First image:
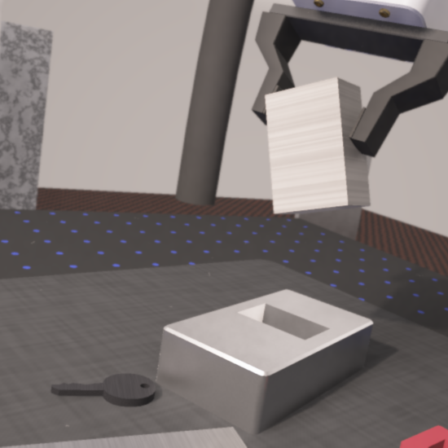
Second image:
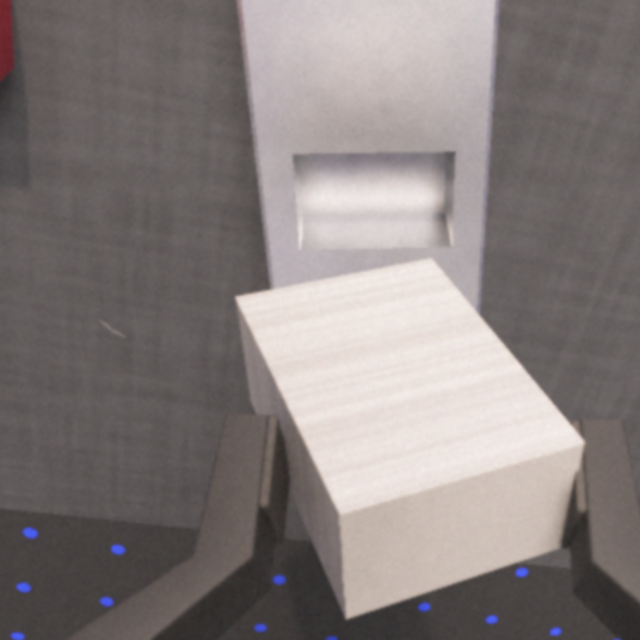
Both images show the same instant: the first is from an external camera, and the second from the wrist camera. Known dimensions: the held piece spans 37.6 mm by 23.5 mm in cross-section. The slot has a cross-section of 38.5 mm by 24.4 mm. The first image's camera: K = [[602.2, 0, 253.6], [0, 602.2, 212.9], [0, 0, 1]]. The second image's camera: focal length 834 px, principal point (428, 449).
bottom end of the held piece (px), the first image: (322, 209)
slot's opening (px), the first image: (283, 320)
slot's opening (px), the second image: (375, 202)
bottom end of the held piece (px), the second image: (339, 330)
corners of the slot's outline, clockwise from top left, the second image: (292, 153), (455, 151), (452, 246), (300, 250)
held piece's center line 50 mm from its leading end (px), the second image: (447, 506)
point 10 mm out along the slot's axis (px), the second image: (376, 219)
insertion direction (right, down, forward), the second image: [-0.08, -0.63, 0.77]
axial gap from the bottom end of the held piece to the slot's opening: 57.0 mm
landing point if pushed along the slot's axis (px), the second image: (340, 208)
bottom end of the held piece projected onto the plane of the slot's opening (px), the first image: (300, 325)
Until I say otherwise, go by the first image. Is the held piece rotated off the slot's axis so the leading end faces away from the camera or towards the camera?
towards
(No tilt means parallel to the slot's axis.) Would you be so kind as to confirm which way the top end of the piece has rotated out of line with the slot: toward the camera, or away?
Away
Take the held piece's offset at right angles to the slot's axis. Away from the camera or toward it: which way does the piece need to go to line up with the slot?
away
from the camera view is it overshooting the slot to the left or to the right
to the right
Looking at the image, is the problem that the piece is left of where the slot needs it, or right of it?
It's right of it.
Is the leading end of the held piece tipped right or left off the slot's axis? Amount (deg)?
right, 15 deg
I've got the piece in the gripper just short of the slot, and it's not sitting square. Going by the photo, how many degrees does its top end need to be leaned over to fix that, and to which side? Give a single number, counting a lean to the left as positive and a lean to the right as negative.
-15°
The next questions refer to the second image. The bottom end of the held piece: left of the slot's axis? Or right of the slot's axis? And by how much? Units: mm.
left, 8.6 mm
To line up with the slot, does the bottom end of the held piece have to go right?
yes
